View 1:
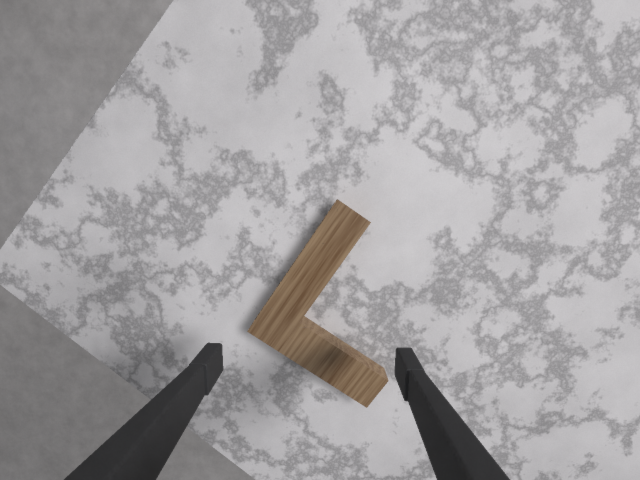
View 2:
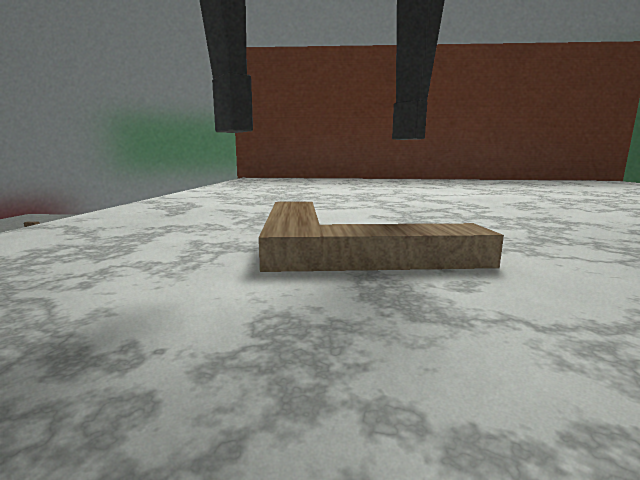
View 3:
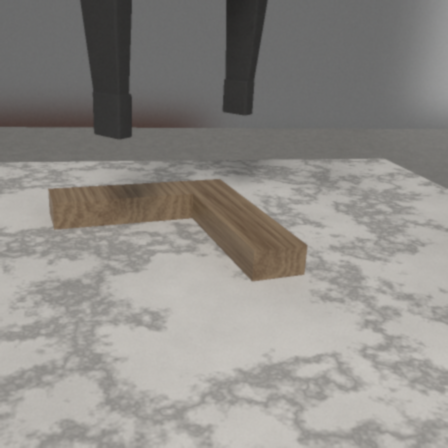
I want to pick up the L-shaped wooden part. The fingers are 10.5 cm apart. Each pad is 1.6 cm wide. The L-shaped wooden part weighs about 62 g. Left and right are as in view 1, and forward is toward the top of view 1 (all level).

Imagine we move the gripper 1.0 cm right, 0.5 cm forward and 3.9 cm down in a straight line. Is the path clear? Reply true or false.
true
